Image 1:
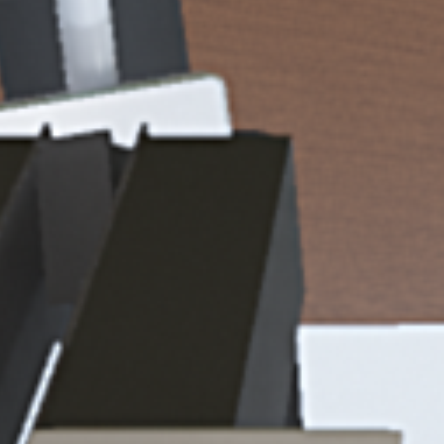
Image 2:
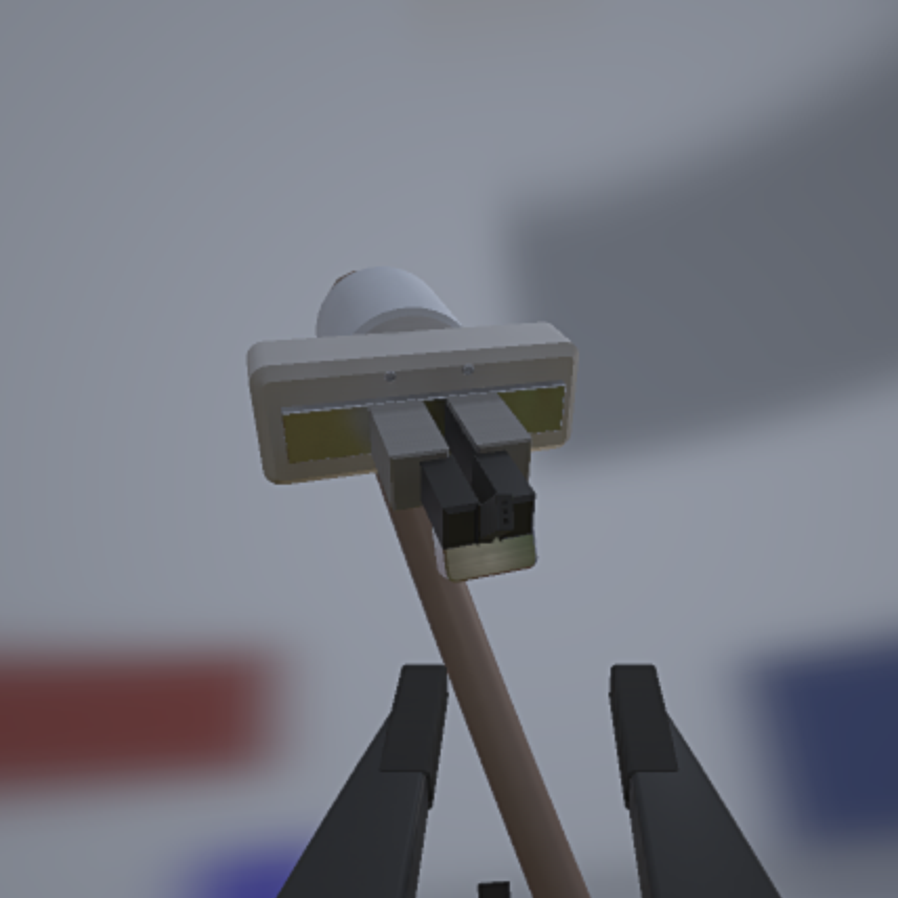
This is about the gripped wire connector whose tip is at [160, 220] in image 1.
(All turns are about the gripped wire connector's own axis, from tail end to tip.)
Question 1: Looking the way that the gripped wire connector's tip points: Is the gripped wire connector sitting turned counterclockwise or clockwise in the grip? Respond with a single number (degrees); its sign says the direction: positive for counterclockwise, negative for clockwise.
9

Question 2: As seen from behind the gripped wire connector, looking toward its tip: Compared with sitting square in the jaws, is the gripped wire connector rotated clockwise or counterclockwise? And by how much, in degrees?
9° counterclockwise

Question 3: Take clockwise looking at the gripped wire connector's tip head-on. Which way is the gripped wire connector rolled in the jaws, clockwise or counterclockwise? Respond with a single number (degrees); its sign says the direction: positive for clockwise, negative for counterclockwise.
9
